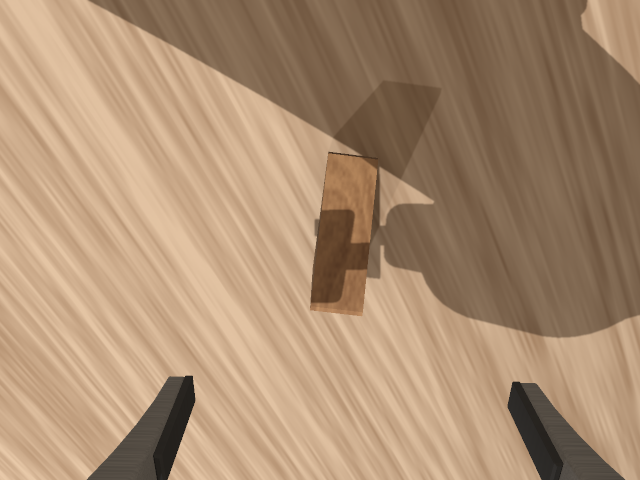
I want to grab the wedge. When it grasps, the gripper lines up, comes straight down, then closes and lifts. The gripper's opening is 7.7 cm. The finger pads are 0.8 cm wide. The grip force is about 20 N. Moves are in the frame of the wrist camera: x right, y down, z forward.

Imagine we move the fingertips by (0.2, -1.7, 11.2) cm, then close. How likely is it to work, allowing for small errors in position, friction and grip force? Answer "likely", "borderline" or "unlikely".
borderline

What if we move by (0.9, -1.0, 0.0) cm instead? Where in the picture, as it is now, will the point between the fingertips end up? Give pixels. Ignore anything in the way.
(387, 350)
